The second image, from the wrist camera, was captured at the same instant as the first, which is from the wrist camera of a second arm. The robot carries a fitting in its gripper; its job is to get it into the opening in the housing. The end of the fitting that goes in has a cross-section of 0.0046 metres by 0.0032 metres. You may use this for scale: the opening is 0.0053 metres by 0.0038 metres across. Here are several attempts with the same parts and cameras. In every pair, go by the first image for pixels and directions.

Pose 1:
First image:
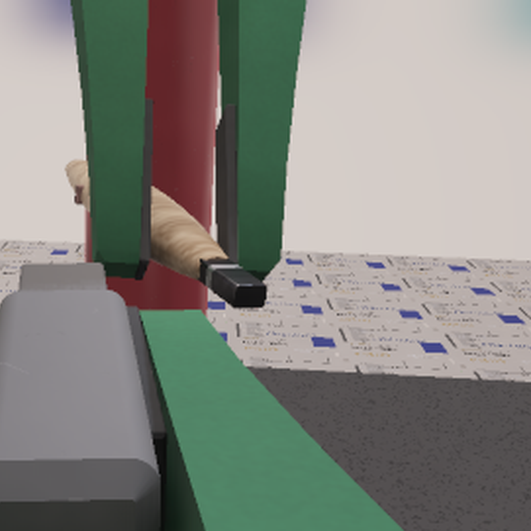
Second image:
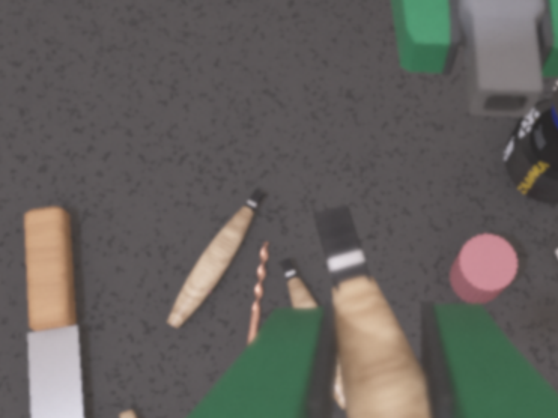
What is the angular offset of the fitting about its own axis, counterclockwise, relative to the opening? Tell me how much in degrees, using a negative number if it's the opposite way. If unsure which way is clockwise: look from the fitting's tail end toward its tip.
4.2

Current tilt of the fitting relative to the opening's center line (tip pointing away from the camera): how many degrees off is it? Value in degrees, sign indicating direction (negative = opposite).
5.5

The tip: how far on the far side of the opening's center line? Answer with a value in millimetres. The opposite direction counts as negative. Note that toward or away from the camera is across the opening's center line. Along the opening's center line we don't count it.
13
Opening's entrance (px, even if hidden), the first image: (62, 294)
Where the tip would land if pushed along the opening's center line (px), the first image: (276, 340)

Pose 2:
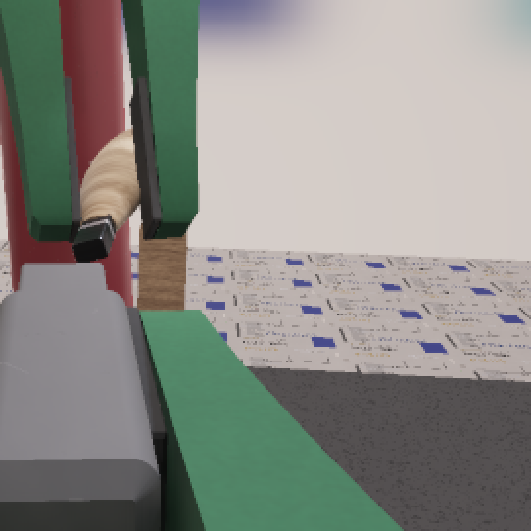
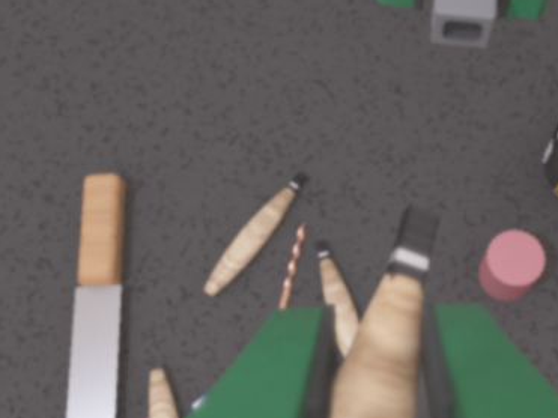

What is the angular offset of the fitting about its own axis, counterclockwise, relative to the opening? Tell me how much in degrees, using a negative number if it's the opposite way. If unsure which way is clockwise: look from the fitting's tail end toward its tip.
-17.8

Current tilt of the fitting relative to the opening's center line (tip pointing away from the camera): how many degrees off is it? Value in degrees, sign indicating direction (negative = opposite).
1.4

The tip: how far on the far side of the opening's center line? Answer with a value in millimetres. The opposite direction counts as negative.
4
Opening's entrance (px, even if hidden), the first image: (62, 294)
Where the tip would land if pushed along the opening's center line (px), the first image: (98, 327)

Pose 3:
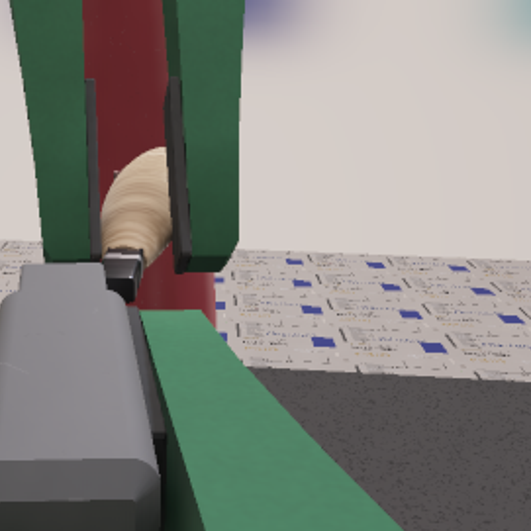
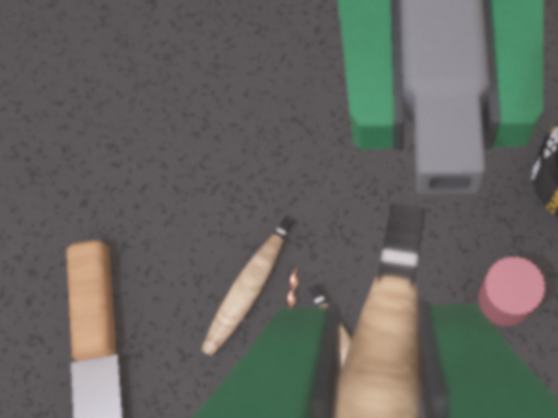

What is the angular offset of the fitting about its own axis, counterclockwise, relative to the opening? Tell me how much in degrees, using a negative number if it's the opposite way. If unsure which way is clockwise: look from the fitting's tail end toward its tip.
-0.8

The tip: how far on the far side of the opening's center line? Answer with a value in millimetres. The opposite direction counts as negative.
1
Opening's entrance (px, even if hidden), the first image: (62, 294)
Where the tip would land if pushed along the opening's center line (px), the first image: (116, 300)

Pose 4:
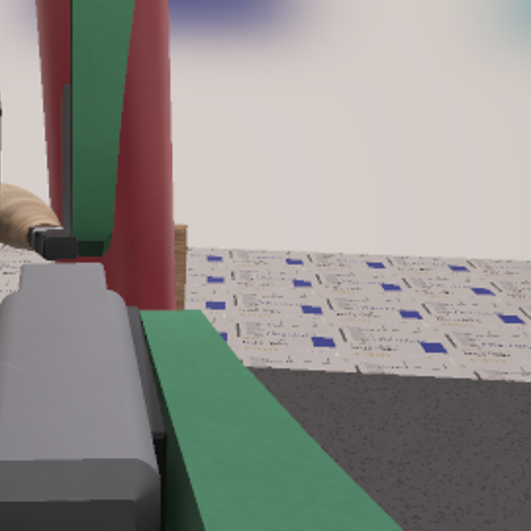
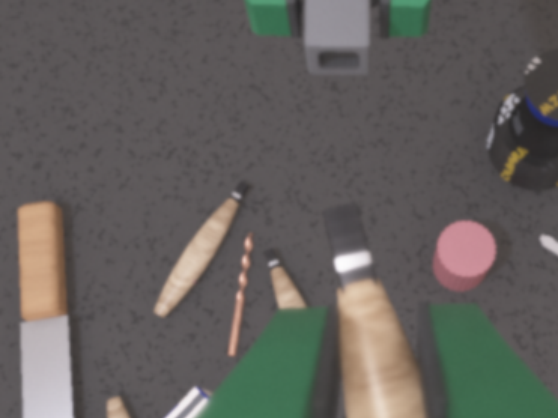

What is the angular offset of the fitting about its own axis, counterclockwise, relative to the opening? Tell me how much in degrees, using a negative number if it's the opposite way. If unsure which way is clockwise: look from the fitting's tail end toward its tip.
0.8

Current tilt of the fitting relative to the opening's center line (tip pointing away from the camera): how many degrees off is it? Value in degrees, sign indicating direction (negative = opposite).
-8.2

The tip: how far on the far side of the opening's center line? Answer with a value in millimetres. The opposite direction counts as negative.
2
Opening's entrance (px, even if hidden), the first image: (62, 294)
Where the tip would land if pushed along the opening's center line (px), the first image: (62, 307)

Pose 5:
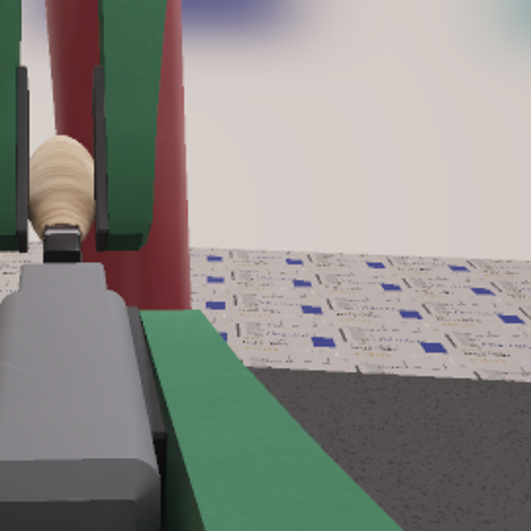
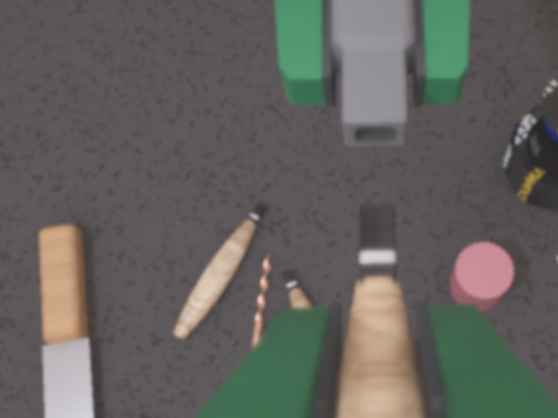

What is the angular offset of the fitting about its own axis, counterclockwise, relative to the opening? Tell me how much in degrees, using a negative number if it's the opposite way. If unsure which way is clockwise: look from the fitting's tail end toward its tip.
0.0

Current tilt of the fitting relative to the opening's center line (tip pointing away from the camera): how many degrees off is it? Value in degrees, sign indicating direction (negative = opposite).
0.0

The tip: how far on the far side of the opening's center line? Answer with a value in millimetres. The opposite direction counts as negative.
0
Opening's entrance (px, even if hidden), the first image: (62, 294)
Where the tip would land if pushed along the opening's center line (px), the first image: (62, 294)

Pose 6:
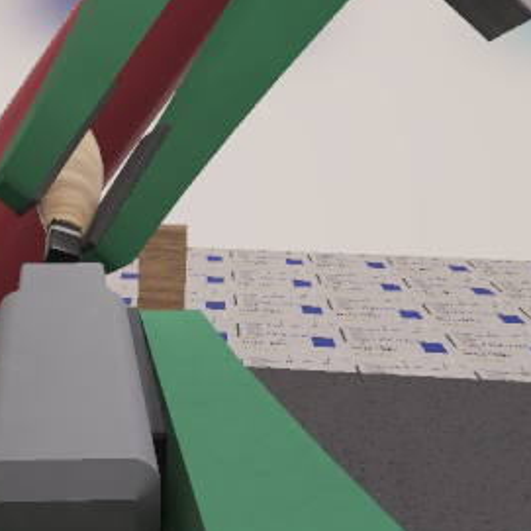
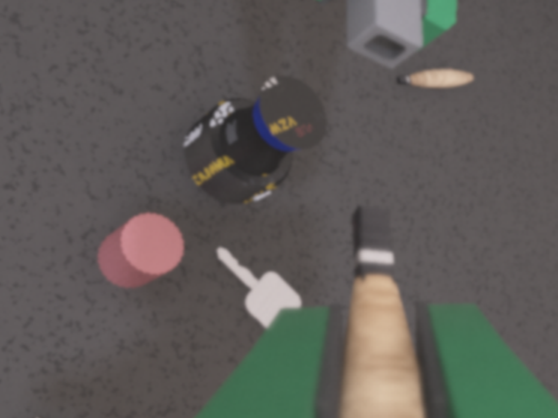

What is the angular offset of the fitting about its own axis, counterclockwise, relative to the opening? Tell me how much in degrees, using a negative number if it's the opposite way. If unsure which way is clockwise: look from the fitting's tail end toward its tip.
19.1

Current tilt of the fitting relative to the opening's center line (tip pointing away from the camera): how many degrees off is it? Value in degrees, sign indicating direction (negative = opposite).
5.1

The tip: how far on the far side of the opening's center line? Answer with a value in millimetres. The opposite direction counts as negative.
4
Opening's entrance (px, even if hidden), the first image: (62, 294)
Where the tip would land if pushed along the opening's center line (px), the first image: (62, 330)
